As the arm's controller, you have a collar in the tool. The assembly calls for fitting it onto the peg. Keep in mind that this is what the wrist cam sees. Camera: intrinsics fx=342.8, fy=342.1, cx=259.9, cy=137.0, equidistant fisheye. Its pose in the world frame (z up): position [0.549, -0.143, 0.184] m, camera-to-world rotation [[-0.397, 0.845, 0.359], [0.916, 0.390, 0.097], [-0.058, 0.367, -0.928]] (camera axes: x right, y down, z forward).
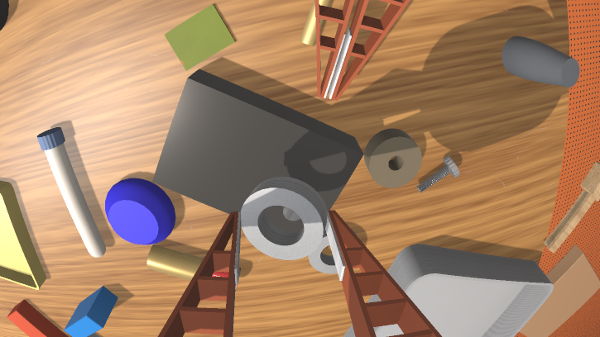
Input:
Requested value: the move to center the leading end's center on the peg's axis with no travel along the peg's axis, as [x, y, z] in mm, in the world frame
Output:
[7.5, 7.3, 0.0]
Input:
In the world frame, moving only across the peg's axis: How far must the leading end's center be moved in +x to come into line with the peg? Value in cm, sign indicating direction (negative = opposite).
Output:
0.7
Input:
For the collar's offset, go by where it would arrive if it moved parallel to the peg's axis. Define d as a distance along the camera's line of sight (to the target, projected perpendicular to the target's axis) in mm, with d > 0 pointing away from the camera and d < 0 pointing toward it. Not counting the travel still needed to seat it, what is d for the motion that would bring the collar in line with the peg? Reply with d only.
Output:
10
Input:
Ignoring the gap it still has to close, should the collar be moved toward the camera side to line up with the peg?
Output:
No
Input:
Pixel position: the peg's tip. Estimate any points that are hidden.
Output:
(293, 213)
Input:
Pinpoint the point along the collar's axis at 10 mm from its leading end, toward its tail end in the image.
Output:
(280, 225)
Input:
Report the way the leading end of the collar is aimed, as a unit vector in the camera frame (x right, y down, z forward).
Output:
[0.33, -0.32, 0.89]
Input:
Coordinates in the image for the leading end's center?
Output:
(287, 213)
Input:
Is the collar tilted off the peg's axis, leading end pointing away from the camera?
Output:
Yes
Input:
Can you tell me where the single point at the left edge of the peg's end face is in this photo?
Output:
(286, 214)
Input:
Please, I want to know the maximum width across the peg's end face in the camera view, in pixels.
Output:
15
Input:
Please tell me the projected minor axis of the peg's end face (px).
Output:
13
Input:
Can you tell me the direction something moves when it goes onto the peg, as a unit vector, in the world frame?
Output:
[0.00, 0.00, -1.00]
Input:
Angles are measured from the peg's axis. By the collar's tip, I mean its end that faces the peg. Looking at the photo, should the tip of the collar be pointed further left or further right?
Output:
It should be pointed further left.
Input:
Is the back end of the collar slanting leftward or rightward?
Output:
It slants leftward.
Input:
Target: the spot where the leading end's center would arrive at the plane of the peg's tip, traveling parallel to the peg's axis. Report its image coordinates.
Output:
(287, 196)
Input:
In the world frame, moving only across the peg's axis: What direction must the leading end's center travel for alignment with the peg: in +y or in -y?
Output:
+y
